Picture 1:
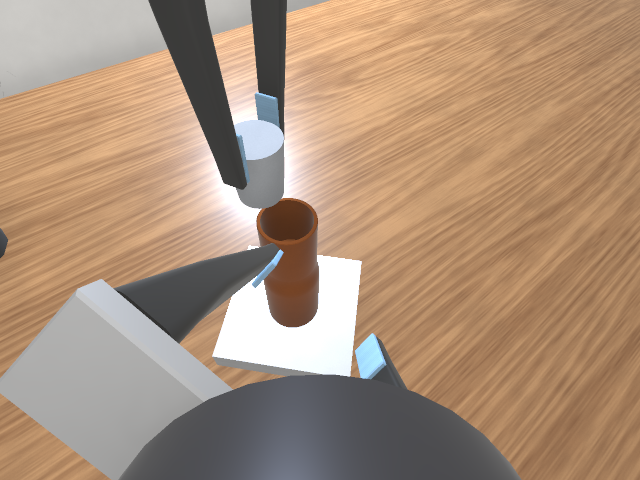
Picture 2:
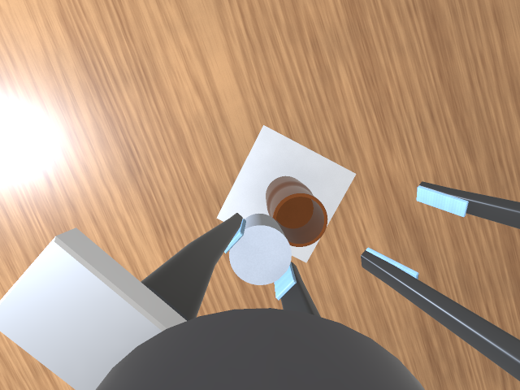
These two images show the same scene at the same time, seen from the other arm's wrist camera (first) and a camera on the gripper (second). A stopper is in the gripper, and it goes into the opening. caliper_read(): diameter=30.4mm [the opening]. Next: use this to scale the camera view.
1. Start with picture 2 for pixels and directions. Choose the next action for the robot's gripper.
Shift the stopper 25.6 mm right and 8.9 mm up in the image. Then slide it straight in.
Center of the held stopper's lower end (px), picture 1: [261, 191]
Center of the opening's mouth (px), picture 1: [287, 219]
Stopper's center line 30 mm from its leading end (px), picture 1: [254, 152]
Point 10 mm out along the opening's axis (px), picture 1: [286, 208]
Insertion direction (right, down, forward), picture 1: [-0.02, 0.60, 0.80]
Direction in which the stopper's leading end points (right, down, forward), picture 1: [-0.02, 0.59, 0.81]
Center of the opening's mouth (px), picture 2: [300, 220]
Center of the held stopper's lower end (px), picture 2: [259, 234]
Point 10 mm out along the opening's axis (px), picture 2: [302, 224]
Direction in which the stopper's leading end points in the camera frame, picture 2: [-0.02, -0.15, 0.99]
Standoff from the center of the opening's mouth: 0.3 mm
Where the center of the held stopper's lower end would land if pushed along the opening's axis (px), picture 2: [259, 234]
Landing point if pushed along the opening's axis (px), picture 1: [261, 191]
